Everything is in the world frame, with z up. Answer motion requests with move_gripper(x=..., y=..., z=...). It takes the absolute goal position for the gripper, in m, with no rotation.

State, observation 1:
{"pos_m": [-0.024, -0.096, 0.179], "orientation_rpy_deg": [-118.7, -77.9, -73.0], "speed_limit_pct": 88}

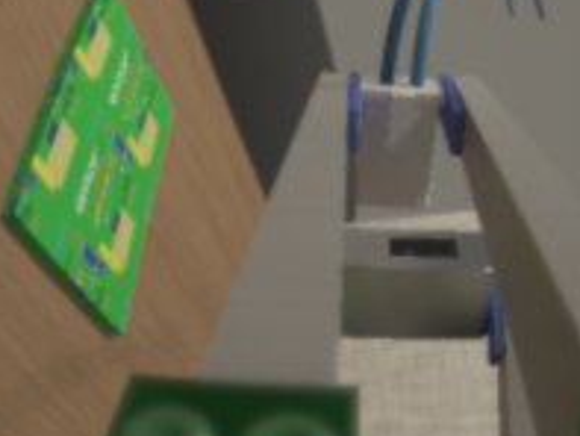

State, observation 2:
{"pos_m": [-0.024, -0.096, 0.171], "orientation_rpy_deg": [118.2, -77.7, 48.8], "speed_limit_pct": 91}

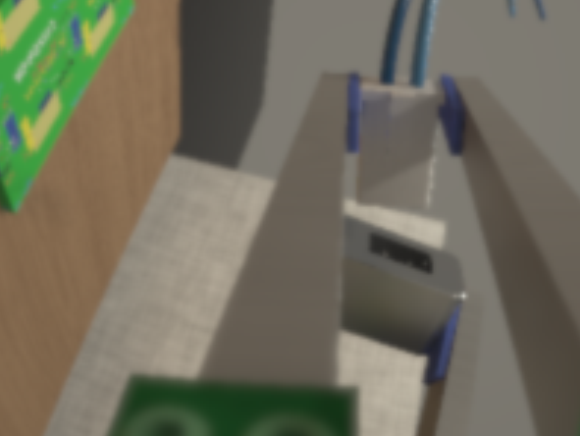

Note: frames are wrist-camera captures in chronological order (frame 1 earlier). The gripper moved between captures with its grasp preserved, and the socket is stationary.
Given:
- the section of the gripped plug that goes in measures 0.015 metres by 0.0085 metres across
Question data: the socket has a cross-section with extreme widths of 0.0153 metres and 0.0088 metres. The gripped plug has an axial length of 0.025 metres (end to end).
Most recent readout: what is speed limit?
91%
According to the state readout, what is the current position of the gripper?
[-0.024, -0.096, 0.171]
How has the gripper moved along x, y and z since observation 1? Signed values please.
[0.000, 0.000, -0.008]
